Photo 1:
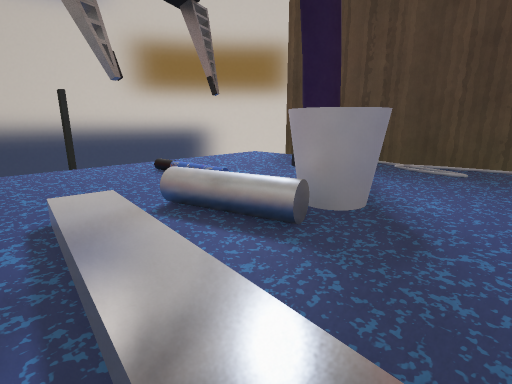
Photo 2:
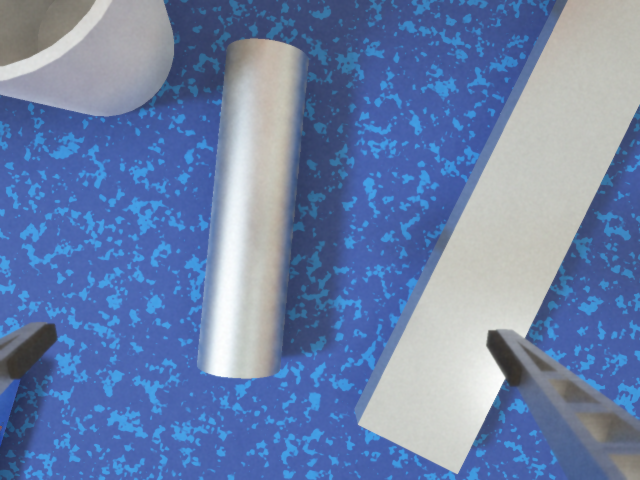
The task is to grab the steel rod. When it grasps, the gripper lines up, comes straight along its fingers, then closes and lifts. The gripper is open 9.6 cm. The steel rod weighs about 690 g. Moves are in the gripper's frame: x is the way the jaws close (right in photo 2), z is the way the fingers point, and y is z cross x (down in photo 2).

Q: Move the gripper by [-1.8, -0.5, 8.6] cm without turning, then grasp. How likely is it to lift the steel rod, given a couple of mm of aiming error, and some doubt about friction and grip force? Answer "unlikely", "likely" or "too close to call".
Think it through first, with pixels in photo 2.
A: Open fingertips: [119, 205] and [369, 209]
Their height above the table: 1.2 cm
Way in: clear.
The fingers overlap it by 2.0 cm from their tips.
Width at the pads: 3.0 cm
Once gripped, the pads press on it head-on.
Weight: about 690 g
Center of mass: [253, 210]
The pads can hold that.
Answer: likely
